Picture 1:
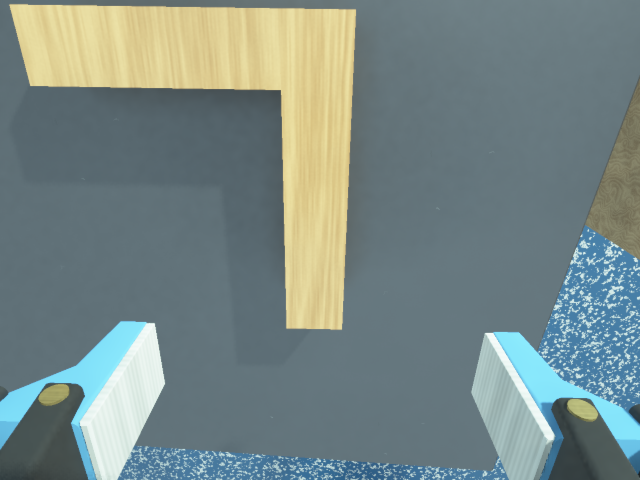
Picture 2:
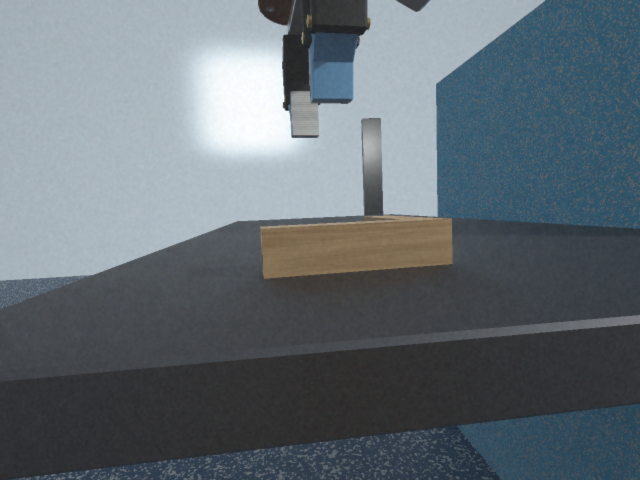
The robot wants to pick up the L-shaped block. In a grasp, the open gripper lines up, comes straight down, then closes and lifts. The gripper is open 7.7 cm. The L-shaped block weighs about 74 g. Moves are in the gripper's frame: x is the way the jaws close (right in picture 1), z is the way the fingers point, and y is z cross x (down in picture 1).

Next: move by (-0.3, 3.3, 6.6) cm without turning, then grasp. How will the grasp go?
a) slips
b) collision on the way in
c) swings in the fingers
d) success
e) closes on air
d

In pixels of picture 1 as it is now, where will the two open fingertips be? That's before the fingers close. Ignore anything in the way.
(222, 312) and (403, 317)

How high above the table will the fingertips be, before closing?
2.0 cm

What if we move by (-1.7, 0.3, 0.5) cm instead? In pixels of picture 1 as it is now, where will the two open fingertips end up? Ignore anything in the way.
(105, 345) and (403, 354)

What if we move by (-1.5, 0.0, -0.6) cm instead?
(85, 370) and (420, 379)

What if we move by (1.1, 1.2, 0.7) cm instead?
(216, 372) and (499, 380)
